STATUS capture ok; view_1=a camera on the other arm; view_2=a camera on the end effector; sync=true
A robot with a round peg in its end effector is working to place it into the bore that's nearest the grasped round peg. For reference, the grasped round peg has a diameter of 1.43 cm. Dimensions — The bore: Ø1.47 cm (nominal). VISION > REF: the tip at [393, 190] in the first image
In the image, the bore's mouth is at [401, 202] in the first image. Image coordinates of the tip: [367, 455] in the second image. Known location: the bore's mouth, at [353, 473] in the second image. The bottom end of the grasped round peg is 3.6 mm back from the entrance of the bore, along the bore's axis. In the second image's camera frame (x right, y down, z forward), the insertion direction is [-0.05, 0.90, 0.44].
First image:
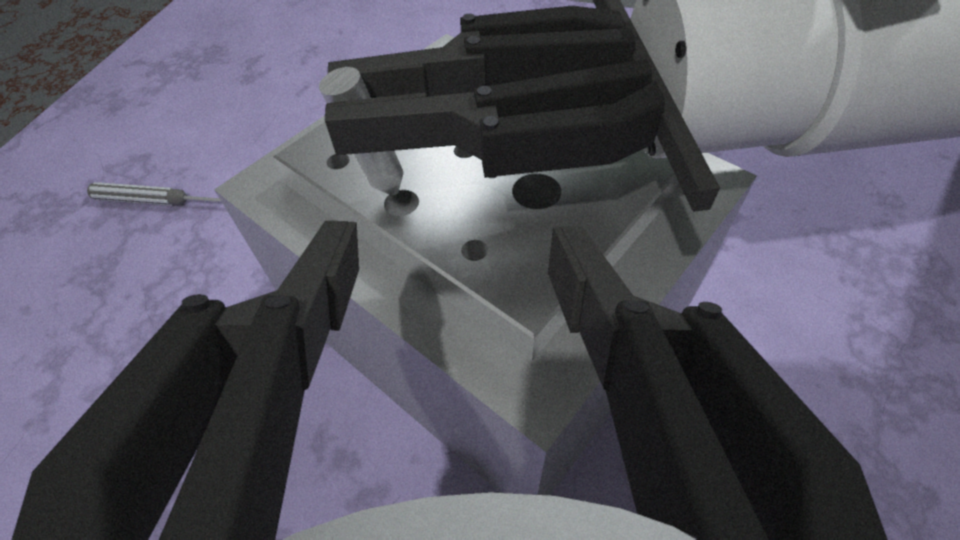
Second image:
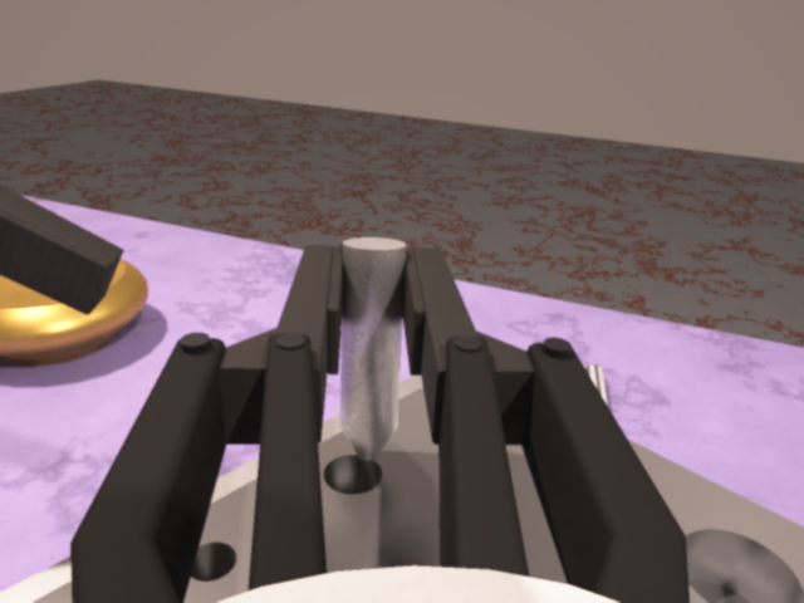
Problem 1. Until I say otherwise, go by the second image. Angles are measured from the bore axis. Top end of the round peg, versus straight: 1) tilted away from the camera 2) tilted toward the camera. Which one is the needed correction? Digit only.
2

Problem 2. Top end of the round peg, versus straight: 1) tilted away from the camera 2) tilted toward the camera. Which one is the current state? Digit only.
1

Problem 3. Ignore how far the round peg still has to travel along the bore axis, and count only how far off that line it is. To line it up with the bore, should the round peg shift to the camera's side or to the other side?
the camera's side

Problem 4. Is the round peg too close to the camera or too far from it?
Too far

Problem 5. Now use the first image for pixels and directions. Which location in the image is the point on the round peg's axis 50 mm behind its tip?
[343, 90]

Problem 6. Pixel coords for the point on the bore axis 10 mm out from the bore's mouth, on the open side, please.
[397, 185]

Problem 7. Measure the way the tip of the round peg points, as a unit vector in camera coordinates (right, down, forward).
[0.20, 0.56, 0.81]

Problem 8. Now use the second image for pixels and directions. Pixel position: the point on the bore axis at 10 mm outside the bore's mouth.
[353, 441]

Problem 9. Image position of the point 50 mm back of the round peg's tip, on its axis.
[374, 259]

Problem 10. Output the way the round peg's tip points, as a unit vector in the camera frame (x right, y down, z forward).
[-0.04, 0.96, 0.28]

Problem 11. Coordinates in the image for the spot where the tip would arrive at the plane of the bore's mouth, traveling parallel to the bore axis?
[367, 466]

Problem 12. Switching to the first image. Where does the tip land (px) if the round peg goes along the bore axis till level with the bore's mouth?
[394, 196]
